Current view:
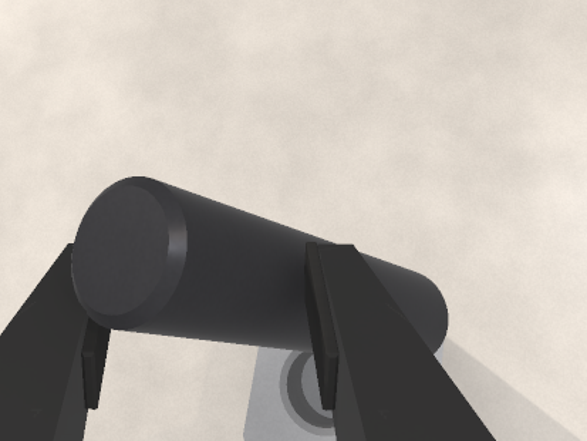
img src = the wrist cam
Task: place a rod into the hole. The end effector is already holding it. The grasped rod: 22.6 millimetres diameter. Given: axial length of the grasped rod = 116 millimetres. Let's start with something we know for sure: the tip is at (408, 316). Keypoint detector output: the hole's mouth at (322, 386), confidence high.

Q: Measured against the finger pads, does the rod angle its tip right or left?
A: right
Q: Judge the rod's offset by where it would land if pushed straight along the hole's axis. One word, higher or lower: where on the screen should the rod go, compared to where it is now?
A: lower
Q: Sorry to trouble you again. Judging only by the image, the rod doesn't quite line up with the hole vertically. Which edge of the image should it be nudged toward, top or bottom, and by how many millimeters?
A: Bottom, 18.2 mm
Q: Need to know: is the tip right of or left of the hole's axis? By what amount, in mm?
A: 27.2 mm right
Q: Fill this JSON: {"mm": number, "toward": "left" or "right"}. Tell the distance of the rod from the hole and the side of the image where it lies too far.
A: {"mm": 27.2, "toward": "right"}
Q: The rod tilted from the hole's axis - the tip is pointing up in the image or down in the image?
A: down
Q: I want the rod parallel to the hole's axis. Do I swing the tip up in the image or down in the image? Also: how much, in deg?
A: 3 deg up
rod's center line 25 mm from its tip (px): (368, 307)
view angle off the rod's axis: 21 deg
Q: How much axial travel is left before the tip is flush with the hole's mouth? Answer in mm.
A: Unclear from nearly end-on: roughly 24 to 52 mm. A look from the side would help.
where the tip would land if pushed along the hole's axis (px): (407, 322)
